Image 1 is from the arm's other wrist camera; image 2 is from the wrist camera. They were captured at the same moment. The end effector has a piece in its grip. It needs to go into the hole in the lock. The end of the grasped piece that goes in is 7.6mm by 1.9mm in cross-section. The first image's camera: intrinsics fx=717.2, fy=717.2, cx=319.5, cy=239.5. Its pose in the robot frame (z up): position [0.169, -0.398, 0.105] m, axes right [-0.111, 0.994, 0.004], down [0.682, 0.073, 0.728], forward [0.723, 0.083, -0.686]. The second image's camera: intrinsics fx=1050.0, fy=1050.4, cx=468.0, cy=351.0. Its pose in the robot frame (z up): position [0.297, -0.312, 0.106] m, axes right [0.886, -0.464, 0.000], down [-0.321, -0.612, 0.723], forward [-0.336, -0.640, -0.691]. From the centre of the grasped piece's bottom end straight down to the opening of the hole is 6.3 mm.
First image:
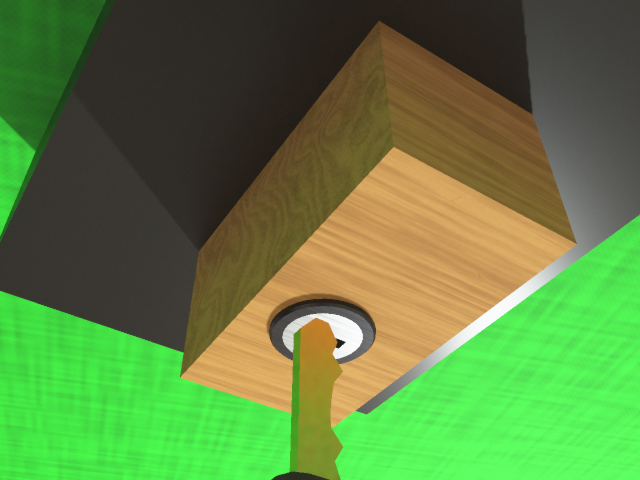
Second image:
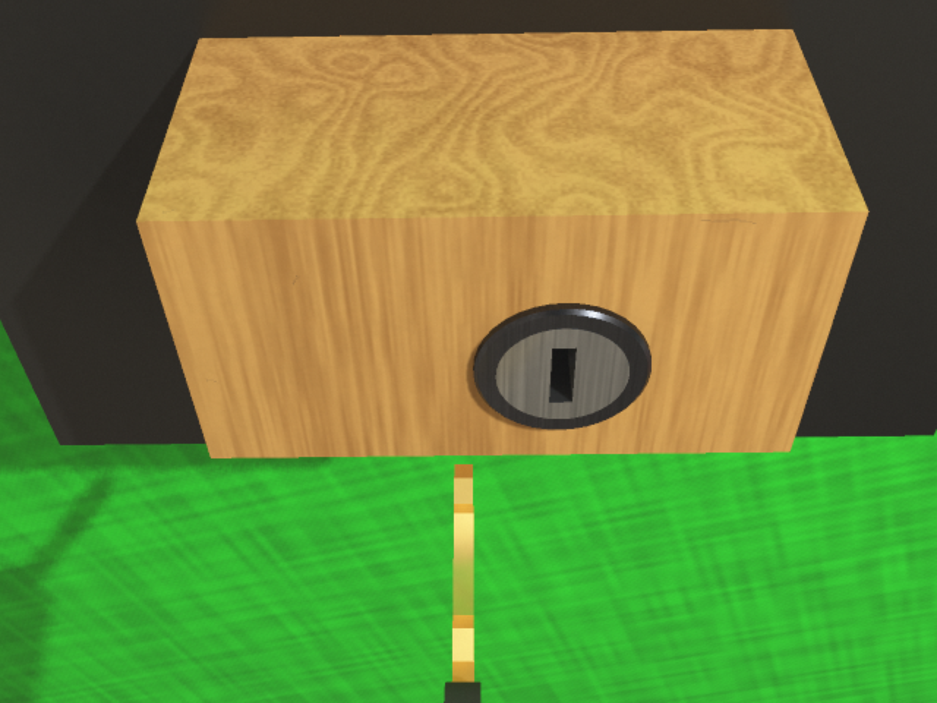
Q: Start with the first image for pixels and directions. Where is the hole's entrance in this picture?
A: (322, 337)
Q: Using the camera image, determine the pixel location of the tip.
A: (318, 323)
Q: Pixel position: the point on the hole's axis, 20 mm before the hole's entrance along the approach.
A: (323, 446)
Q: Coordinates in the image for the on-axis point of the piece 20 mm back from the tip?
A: (318, 445)
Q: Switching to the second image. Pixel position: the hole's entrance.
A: (562, 375)
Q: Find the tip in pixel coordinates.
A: (463, 470)
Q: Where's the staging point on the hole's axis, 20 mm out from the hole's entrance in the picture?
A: (576, 542)
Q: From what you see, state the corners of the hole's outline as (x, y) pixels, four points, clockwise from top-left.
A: (552, 348), (576, 347), (572, 401), (549, 402)
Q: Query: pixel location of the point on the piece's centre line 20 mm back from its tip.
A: (463, 650)
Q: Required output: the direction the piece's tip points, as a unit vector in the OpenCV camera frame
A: [0.00, -0.72, 0.69]
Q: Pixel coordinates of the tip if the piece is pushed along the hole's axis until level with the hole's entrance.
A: (463, 423)
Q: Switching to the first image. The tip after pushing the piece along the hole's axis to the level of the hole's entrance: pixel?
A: (318, 290)
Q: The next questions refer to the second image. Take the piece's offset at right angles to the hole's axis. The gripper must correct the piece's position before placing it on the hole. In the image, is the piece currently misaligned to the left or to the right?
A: To the left
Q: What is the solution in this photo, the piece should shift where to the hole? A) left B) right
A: B
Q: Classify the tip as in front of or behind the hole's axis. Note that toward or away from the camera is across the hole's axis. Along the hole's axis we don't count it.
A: behind
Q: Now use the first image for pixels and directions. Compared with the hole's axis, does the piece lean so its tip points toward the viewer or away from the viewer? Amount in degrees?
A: 0.0°
